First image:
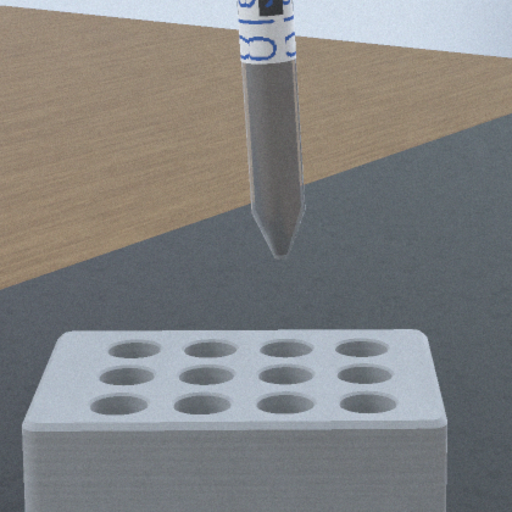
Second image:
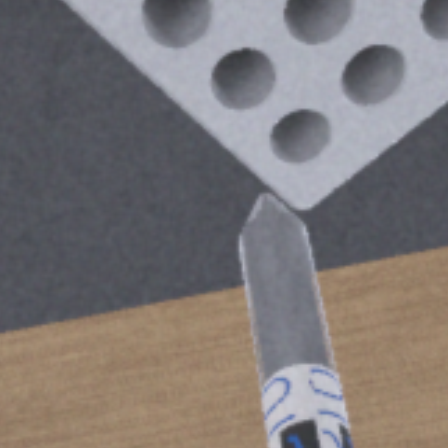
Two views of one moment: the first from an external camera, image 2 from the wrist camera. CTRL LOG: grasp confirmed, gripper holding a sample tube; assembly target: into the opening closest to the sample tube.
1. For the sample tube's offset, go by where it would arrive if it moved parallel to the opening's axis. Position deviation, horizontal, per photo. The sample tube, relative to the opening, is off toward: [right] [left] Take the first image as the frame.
Left
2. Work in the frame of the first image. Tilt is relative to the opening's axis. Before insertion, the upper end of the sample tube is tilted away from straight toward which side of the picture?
Left
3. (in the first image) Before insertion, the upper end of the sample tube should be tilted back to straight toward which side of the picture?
Right
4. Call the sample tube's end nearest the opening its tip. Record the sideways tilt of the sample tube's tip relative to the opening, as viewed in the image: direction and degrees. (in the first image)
Right, 3°
